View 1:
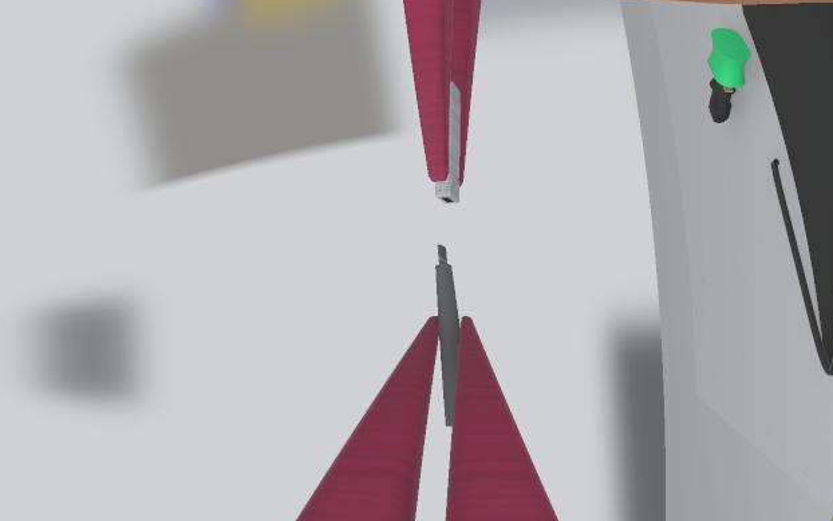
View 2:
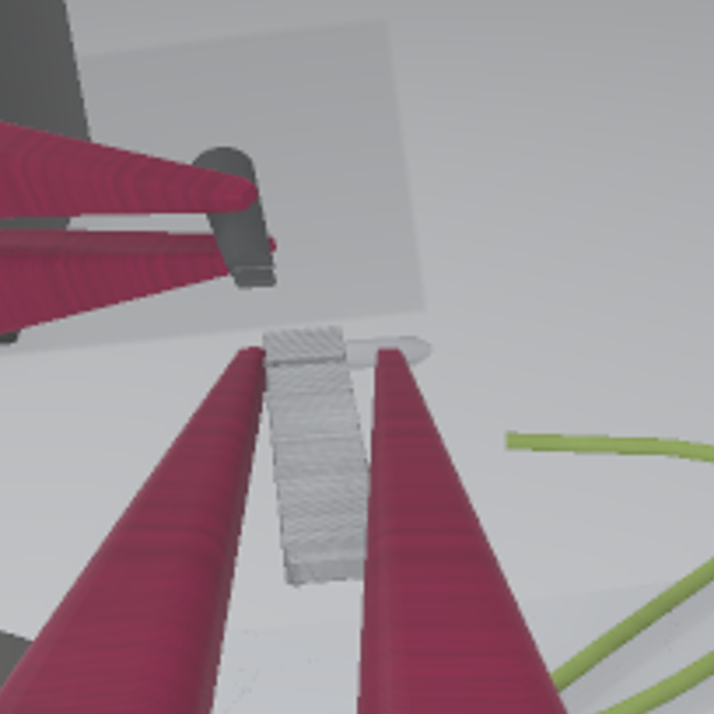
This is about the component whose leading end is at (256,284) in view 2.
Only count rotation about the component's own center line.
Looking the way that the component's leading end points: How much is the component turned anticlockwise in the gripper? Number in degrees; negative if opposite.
17
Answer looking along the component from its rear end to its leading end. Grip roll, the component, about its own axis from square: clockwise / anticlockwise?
Anticlockwise
